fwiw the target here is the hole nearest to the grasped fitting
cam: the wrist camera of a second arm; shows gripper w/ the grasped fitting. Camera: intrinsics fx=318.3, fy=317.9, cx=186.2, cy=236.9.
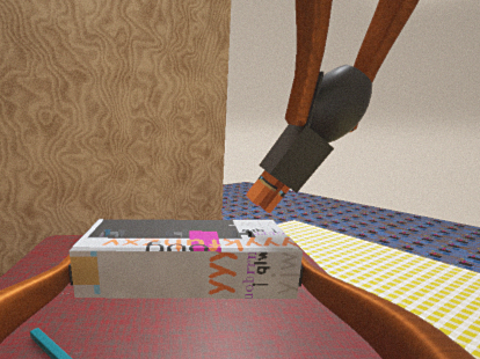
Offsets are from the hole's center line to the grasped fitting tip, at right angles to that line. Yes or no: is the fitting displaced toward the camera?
No

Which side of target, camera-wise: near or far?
Far.

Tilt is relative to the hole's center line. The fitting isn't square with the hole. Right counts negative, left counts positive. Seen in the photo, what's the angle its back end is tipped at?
-33°

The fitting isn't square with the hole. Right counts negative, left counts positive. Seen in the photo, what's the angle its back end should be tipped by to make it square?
33°

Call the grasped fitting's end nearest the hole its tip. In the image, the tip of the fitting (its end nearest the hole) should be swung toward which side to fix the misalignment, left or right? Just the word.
right

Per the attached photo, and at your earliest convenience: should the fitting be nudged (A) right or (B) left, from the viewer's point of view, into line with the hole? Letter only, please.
B

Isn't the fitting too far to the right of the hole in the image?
Yes

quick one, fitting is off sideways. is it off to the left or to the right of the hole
to the right
